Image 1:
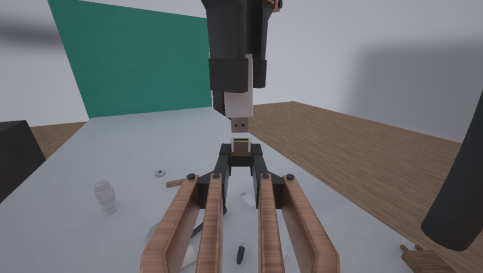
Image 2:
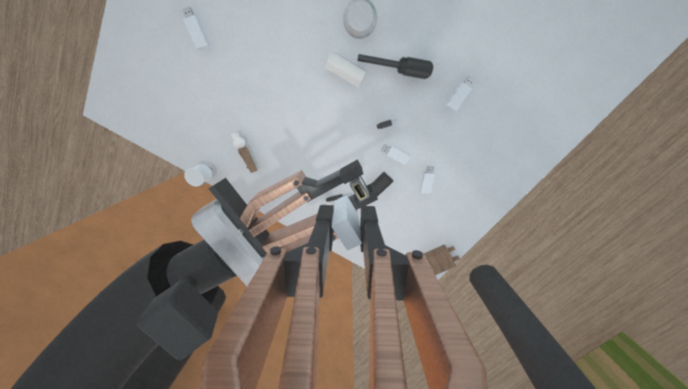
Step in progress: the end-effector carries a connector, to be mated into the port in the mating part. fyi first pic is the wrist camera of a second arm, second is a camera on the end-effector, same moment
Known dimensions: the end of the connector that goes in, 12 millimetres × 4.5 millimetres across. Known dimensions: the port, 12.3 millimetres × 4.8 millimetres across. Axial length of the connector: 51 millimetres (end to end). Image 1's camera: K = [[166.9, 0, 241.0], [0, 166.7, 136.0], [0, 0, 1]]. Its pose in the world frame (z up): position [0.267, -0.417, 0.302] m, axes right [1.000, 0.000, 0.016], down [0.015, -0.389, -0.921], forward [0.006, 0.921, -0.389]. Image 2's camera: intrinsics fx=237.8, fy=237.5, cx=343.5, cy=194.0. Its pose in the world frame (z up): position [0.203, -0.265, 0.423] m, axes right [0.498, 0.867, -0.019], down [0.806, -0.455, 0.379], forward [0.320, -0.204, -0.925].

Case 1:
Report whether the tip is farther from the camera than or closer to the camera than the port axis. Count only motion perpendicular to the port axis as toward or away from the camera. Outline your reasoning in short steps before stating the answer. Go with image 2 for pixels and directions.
Image 2: tip at (346, 202), port at (359, 191)
Image 1: tip at (239, 131), port at (241, 139)
Let g be the gap along the axis, d the offset away from image 2's camera, and s the offset to the right in image 2
s ≈ -10.4 mm
In image 2 it looks 7.4 mm out along the axis: 0.36 g + 0.93 d + 0.07 s = 7.4
In image 1 it looks 5.8 mm out along the axis: 0.91 g - 0.19 d + 0.36 s = 5.8
Solving: g = 11.4 mm, d = 4.3 mm
So: Farther
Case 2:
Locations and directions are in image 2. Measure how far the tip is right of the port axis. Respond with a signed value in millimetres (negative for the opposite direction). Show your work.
Tip at (346, 202), port at (359, 191)
Gap along the axis ≈ 11.3 mm
Pushed straight in, it lands at (346, 196)
Its miss has a component of 13.0 px left
Scale that way ≈ 1.25 px/mm
Offset = 13.0 / 1.25 = 10.4 mm
So: -10.4
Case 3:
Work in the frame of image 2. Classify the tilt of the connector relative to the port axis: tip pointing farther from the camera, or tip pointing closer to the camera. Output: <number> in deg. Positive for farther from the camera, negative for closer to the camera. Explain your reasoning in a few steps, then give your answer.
If it were straight, the connector would be seen about 24° from end-on
It's seen about 21° from end-on
Its back end leans 24 - 21 = 3° closer to the camera, so its tip points farther from the camera
So: 3
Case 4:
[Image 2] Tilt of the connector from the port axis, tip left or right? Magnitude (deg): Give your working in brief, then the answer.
Tip at (346, 202)
50 mm back along its center line: (346, 234)
If it were straight, that would be at (345, 237)
The difference has a component of 1.6 px right
At about 1.77 px/mm, that's 1.6 / 1.77 = 0.9 mm
Its back end leans asin(0.9 / 50) = 1° that way, so its tip points left
So: 1° left
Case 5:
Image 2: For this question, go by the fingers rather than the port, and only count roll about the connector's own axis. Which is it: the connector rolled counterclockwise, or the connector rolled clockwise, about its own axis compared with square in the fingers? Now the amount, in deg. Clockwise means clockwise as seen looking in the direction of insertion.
31° counterclockwise
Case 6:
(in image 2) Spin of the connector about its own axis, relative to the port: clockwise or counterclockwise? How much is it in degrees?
0°
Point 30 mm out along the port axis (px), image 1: (241, 103)
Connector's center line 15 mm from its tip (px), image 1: (239, 111)
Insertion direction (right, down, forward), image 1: [-0.01, 0.92, 0.39]
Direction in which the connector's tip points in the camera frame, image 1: [0.03, 0.93, 0.35]
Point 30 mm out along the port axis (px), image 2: (361, 207)
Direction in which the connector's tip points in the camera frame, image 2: [0.01, -0.33, 0.95]
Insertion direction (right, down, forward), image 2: [0.02, -0.37, 0.93]
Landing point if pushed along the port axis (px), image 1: (239, 145)
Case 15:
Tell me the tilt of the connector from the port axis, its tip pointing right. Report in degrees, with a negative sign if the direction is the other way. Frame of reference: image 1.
2
